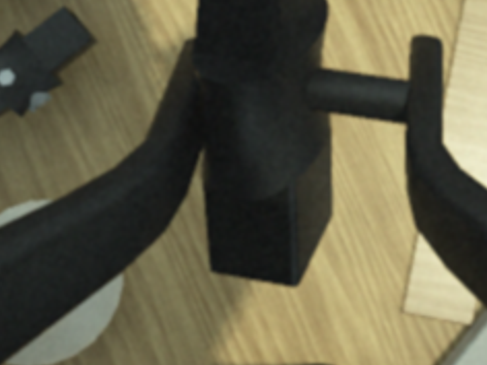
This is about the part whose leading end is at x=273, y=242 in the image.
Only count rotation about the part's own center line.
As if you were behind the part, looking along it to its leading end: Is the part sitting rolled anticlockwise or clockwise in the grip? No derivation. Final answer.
clockwise
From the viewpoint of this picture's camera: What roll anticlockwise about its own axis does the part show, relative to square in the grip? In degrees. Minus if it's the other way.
-12
